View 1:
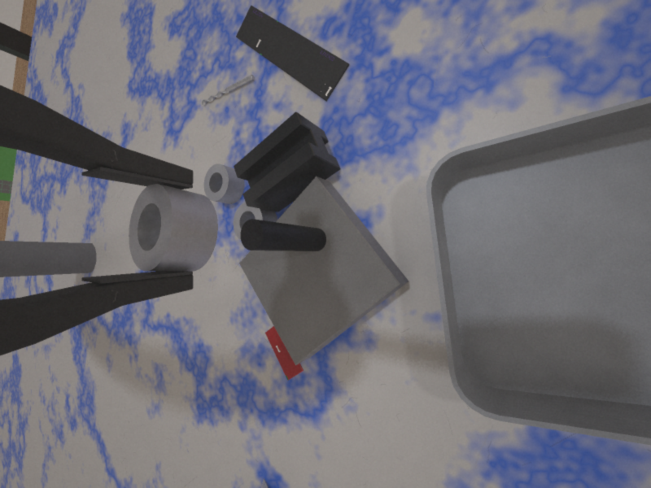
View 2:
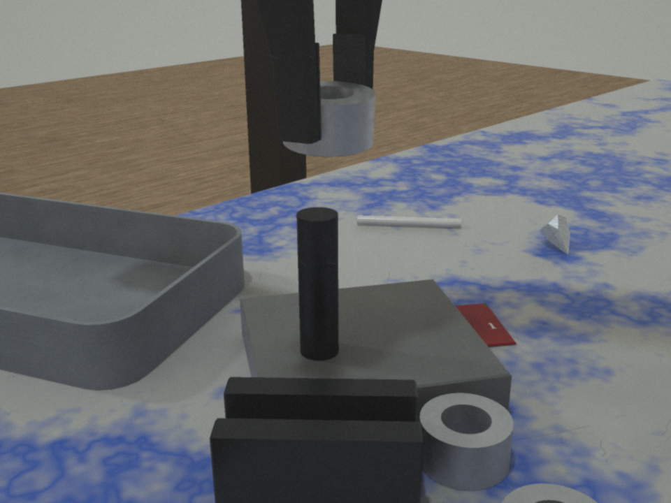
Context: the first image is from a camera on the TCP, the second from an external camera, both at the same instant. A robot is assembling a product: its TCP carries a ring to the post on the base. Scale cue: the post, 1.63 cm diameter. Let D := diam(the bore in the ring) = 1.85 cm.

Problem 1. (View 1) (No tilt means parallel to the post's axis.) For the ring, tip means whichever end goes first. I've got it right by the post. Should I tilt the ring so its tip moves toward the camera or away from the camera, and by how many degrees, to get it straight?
Tip away from the camera, 3°
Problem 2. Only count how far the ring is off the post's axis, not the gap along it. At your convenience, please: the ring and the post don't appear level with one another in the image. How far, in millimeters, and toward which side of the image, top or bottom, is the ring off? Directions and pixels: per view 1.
Toward the bottom, 1.0 mm
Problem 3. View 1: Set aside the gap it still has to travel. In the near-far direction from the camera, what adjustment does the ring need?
Move it nearer the camera.
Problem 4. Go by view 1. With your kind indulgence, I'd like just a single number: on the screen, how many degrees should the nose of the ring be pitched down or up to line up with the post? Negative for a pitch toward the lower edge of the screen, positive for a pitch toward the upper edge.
+3°
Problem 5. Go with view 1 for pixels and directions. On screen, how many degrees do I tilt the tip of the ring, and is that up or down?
3°, up
